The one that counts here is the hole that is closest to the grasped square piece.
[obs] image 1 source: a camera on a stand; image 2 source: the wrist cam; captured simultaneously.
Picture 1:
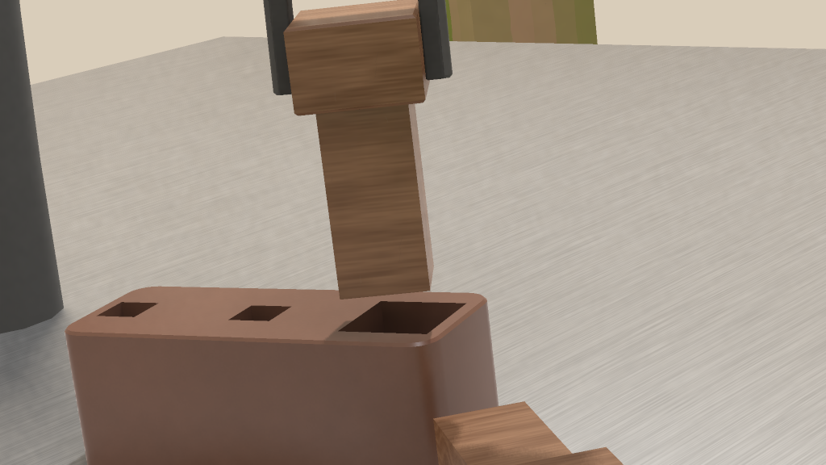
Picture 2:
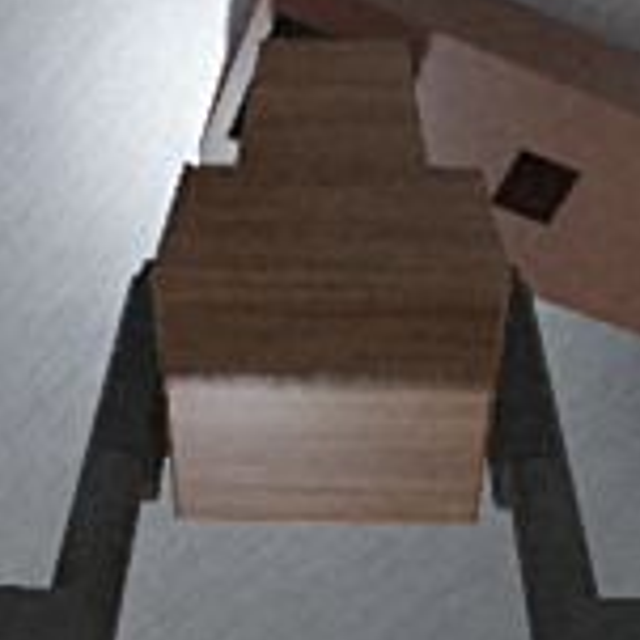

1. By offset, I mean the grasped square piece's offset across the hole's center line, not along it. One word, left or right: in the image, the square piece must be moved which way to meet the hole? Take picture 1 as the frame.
right
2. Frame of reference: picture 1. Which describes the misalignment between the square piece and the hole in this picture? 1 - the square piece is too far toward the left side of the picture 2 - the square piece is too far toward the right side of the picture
1
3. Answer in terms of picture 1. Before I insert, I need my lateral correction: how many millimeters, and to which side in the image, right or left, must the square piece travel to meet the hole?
3.6 mm, right
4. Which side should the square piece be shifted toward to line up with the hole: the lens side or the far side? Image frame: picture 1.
the far side
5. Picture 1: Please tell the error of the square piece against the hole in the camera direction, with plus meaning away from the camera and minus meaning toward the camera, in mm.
-5.6 mm
